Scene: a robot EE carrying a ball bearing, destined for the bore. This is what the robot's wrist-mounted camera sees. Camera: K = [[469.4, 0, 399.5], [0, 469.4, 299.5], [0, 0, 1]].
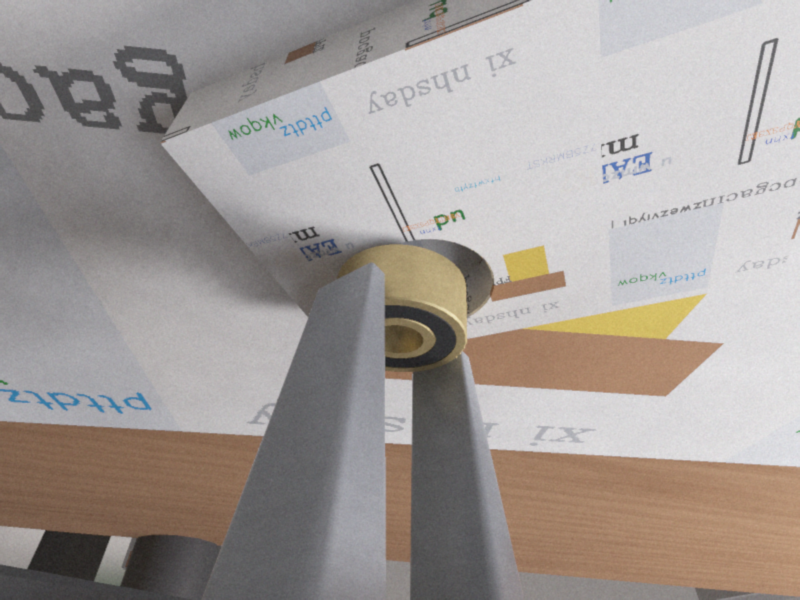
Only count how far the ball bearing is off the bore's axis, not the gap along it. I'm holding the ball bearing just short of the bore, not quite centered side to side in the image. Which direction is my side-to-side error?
Leftward.
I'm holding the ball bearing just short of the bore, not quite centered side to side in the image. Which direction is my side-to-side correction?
Rightward.
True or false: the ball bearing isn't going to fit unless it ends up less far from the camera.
False
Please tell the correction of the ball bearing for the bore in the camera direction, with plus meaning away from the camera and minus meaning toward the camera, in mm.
+0.7 mm
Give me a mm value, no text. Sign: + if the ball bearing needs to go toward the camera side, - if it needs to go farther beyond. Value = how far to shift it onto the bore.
-0.7
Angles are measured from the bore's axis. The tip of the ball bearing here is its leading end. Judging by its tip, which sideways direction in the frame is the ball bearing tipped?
Right
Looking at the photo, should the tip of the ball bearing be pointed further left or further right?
It should be pointed further left.
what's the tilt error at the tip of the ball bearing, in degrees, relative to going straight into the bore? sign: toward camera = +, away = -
+3.0°
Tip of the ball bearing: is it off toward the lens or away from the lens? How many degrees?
Toward the lens, 3.0°
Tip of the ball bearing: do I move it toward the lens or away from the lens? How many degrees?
Away from the lens, 3.0°
